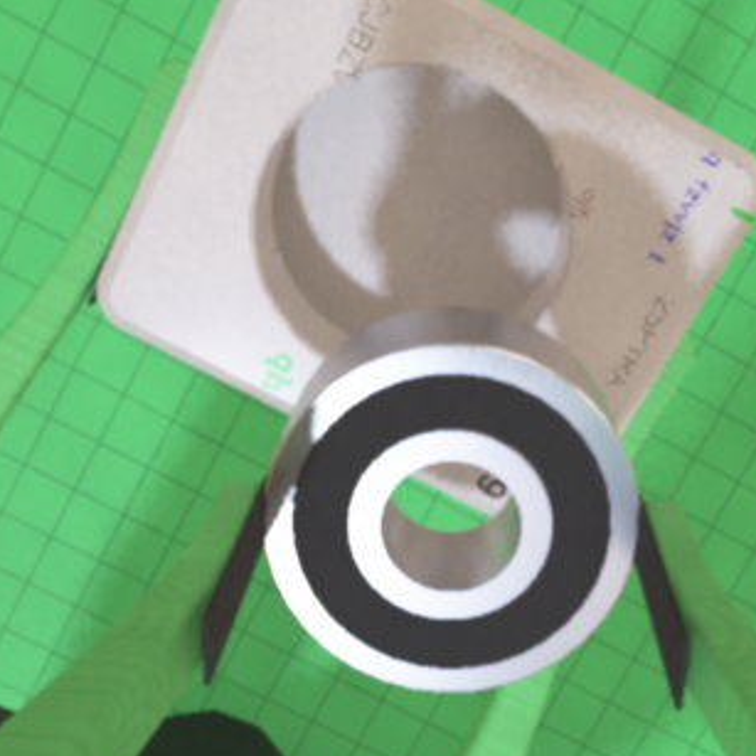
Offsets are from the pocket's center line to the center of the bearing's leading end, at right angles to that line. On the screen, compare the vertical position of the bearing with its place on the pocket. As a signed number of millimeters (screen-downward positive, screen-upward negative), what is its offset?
+24.6 mm

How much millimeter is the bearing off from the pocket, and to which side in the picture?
5.6 mm to the right

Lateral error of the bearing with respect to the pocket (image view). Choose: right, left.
Right

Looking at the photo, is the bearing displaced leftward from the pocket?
No
